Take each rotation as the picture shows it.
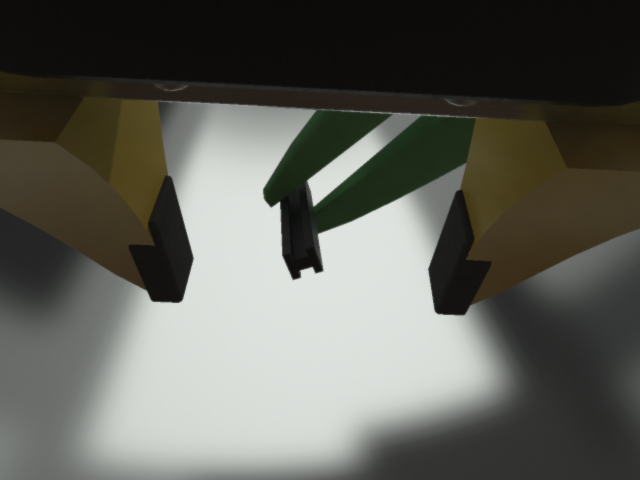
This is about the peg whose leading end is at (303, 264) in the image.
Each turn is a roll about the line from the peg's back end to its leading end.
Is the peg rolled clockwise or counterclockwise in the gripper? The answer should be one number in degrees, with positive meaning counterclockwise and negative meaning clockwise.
-17
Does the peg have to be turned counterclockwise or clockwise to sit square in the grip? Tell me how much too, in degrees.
Counterclockwise, 17°
